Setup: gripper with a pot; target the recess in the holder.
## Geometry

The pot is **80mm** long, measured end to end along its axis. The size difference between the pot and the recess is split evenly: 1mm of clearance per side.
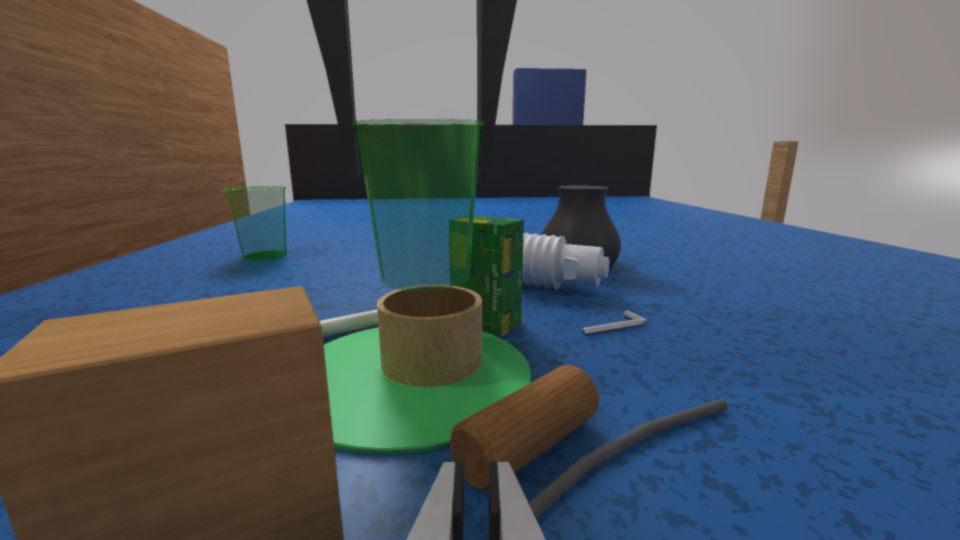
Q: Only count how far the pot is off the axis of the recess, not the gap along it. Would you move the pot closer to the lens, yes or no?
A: Yes
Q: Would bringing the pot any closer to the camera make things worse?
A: No
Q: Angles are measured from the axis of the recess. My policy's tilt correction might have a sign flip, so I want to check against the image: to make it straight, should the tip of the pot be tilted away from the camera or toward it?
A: The tip should be tilted toward the camera.
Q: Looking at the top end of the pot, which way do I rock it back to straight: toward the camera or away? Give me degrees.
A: Away from the camera, 2.0°
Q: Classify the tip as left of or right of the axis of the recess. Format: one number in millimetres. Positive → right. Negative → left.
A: -1.9
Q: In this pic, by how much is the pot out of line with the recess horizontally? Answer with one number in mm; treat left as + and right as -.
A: +1.9 mm
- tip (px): (425, 276)
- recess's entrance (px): (429, 300)
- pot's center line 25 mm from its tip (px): (423, 231)
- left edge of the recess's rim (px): (383, 301)
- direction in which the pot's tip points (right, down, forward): [0.01, 0.96, 0.30]
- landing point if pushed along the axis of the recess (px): (426, 297)
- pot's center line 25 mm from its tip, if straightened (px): (424, 231)
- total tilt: 2.1°
